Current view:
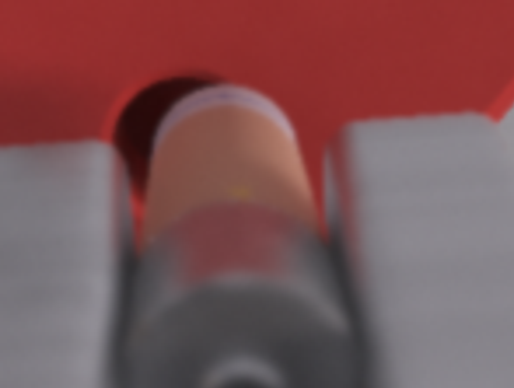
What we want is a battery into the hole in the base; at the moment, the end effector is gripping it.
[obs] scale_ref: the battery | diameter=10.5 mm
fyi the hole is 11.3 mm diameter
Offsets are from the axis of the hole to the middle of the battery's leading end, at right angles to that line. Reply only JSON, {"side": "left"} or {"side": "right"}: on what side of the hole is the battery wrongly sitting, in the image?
{"side": "right"}

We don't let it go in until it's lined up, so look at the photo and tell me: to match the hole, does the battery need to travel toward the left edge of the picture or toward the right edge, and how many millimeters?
Toward the left edge, 3.1 mm

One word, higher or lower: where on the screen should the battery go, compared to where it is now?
lower

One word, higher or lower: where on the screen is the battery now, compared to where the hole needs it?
higher

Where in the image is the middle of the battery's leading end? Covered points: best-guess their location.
(224, 155)

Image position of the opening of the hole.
(183, 151)

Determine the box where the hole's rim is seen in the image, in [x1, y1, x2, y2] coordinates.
[110, 78, 255, 221]

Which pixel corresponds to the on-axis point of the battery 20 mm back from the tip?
(230, 233)

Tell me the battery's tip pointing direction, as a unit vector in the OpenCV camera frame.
[-0.03, -0.34, 0.94]

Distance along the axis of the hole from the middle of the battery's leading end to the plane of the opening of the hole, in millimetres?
Unclear when looking along the axis: probably 2 to 13 mm. A side view would settle it.

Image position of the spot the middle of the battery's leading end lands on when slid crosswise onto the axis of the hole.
(182, 165)

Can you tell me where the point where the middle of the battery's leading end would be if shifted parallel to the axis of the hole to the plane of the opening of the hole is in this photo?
(223, 141)
